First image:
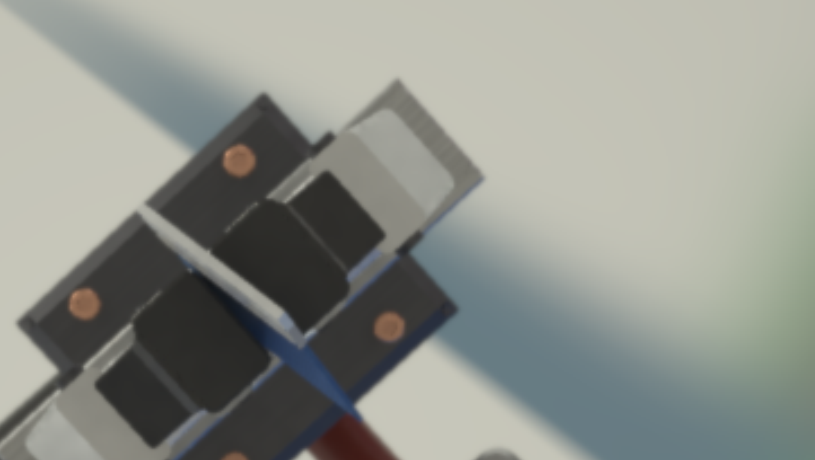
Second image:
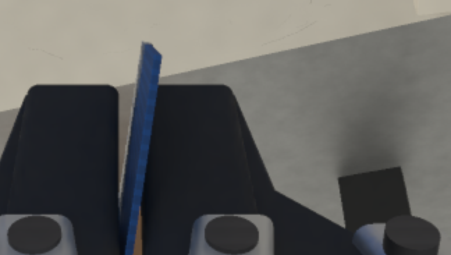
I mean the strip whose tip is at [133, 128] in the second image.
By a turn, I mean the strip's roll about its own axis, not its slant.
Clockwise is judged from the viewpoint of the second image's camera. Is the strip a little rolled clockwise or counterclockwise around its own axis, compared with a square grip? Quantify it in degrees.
8.3 degrees clockwise
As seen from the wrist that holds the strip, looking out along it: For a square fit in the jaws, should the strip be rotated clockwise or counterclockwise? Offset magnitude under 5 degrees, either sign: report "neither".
counterclockwise
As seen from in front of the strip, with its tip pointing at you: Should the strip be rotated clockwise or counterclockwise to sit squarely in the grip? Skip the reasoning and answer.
clockwise
